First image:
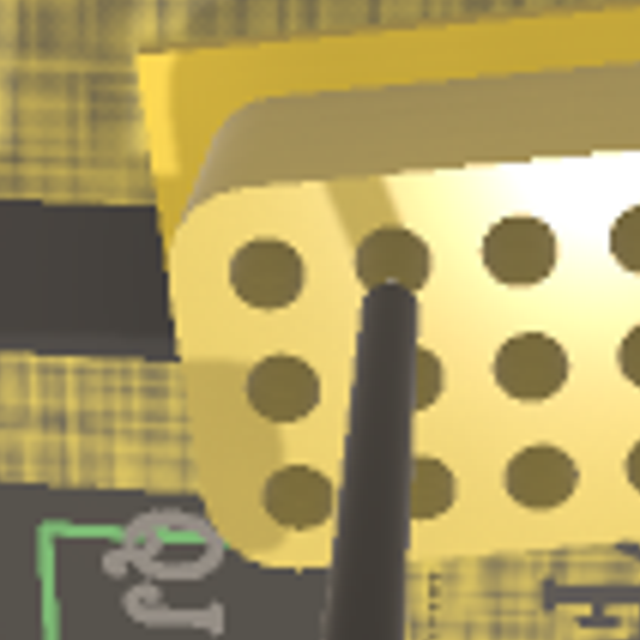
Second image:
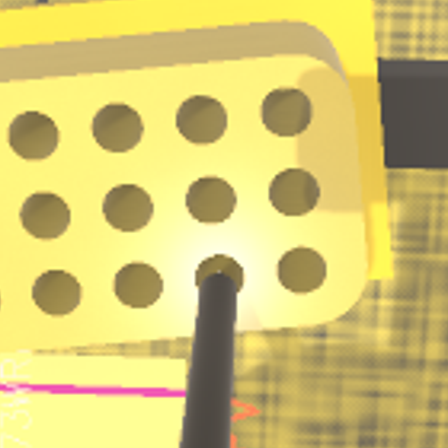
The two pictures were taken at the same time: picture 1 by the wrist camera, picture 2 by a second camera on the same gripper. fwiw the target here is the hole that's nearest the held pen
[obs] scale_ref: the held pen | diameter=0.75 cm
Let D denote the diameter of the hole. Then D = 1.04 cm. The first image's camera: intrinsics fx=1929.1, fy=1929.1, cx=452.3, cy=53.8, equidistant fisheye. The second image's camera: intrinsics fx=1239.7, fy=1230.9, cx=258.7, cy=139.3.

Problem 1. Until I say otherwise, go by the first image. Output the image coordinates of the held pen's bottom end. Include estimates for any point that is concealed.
x=392, y=281
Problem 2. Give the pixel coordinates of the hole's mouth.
x=393, y=263
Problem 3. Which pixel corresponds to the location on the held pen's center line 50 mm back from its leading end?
x=378, y=449
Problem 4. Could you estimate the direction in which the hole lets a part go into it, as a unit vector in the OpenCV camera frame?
[0.00, -0.25, 0.97]
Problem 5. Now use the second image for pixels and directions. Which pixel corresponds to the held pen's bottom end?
x=219, y=273
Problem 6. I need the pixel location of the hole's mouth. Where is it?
x=219, y=277
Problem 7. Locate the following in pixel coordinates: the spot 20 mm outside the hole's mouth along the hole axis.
x=216, y=315
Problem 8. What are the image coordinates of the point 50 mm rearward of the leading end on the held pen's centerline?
x=210, y=380
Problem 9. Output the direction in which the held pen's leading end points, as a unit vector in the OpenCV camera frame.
[0.00, -0.25, 0.97]
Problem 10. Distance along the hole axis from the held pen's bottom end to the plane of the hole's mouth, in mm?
2 mm
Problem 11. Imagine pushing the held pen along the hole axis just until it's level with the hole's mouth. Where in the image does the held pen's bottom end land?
x=220, y=269
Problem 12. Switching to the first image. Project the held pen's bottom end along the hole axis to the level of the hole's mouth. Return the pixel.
x=392, y=276
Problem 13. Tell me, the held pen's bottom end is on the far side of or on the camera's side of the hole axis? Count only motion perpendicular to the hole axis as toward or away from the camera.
Far side
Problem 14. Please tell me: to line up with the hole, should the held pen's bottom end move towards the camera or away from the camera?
Towards
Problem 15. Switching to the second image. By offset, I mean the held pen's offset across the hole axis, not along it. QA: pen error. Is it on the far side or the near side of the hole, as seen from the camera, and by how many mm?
Near side, 2 mm
